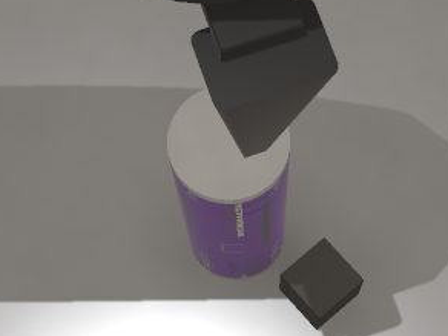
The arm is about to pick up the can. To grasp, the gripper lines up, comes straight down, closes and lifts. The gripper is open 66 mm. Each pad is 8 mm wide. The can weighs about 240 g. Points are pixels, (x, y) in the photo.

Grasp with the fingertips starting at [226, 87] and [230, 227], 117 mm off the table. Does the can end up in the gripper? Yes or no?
Yes
